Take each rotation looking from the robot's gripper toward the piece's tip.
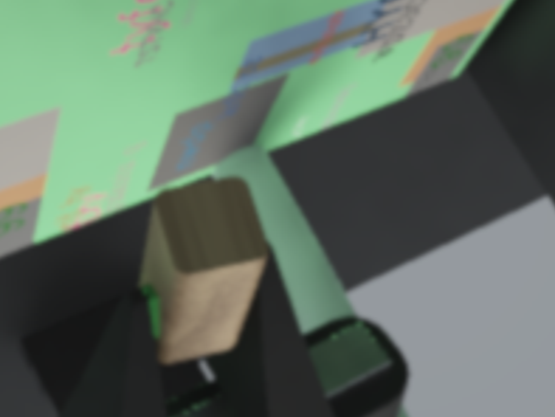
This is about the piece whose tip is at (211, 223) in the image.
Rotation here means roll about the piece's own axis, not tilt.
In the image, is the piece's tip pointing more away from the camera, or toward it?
Toward

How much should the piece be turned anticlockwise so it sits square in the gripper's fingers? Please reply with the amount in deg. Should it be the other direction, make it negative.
-13.2
